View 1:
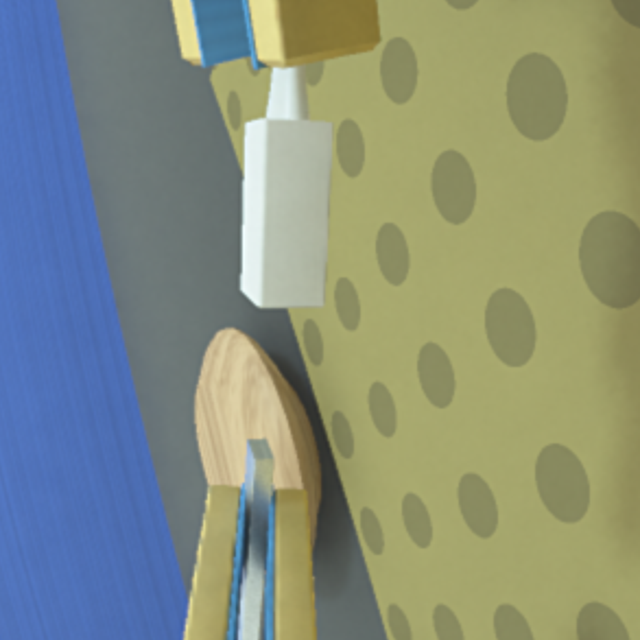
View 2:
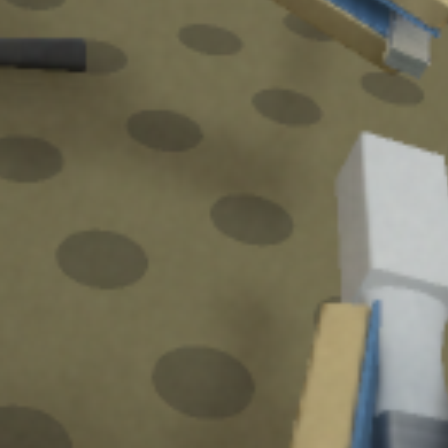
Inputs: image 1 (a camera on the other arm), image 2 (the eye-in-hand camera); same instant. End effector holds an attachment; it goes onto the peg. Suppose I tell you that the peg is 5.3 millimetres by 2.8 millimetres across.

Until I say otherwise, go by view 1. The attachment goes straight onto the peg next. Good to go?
Not yet. Tilt the attachment's tail end 2 degrees to the right and 8 degrees toward the viewer, pivoting on its leading end. Shift the attachment 0.12 cm to the left. Then guide it straight on.

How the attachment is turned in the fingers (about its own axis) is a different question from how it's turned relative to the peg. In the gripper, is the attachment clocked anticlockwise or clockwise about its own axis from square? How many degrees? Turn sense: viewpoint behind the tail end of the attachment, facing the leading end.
Clockwise, 24 degrees
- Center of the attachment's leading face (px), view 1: x=281, y=299
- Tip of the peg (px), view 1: x=260, y=448
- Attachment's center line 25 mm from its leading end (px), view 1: x=288, y=94
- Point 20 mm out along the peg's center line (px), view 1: x=270, y=309
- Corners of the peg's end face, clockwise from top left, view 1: x=246, y=439, x=266, y=438, x=274, y=458, x=254, y=459
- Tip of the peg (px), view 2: x=405, y=63
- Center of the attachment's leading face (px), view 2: x=389, y=167
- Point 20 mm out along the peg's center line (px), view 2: x=395, y=153
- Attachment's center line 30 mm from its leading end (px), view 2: x=410, y=370
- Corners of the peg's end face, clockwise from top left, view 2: x=391, y=47, x=428, y=63, x=419, y=79, x=383, y=63
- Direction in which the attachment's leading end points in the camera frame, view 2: [-0.08, -0.70, 0.71]
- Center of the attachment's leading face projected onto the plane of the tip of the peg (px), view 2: x=401, y=70
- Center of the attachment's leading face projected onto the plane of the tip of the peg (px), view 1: x=269, y=448

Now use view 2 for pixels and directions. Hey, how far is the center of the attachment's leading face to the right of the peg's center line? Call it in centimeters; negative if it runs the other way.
-0.05
